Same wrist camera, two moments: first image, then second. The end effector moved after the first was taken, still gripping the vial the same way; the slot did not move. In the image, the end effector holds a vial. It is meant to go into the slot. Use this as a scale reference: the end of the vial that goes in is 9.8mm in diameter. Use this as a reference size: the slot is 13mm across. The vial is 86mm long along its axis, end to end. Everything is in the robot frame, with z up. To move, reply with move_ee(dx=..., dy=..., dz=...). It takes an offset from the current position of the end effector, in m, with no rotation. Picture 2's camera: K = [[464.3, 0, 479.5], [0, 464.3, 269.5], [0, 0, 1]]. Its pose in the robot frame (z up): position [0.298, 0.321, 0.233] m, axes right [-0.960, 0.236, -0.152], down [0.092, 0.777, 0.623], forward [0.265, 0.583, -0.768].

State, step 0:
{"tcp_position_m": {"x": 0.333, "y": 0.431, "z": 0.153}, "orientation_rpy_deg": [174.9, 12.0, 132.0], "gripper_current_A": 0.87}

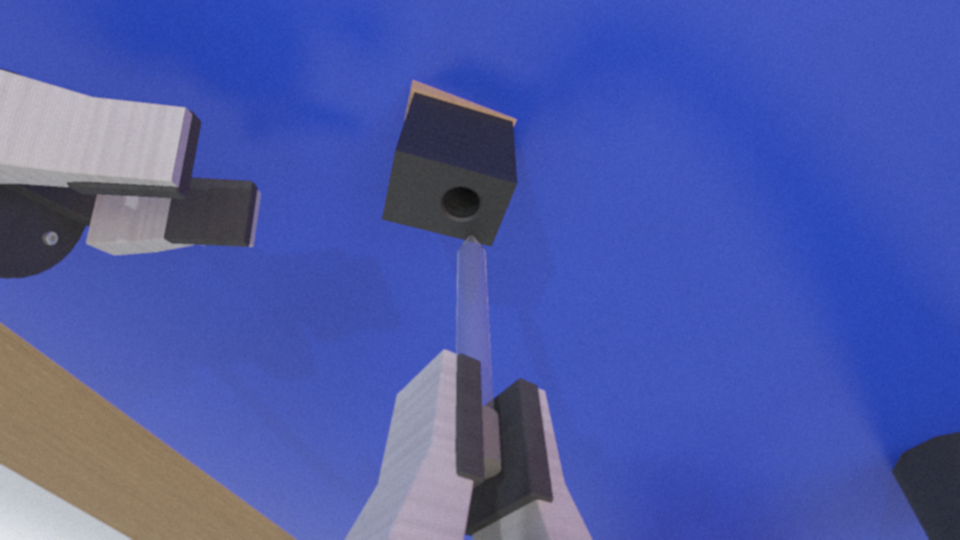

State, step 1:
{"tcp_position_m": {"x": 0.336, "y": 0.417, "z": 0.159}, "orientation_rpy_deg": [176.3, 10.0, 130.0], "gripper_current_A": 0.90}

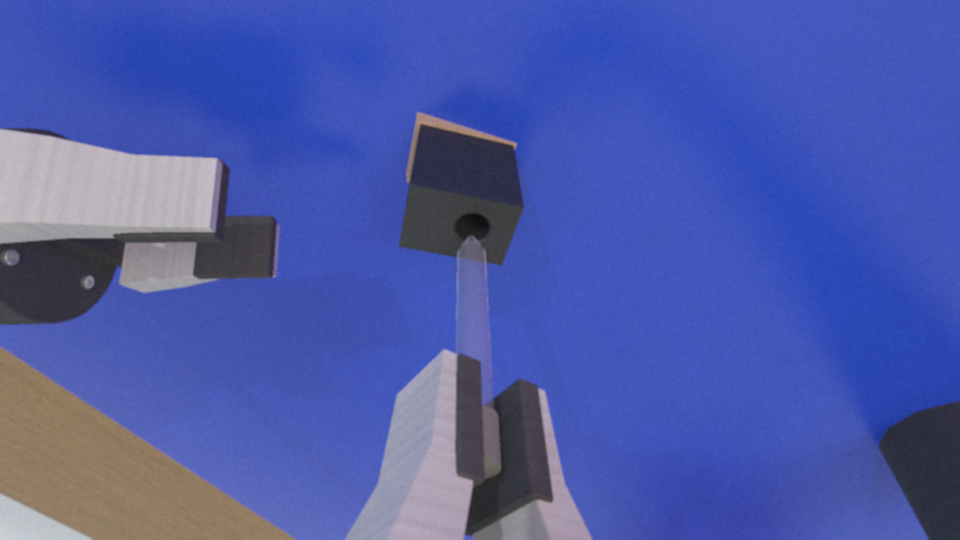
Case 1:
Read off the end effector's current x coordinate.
0.336
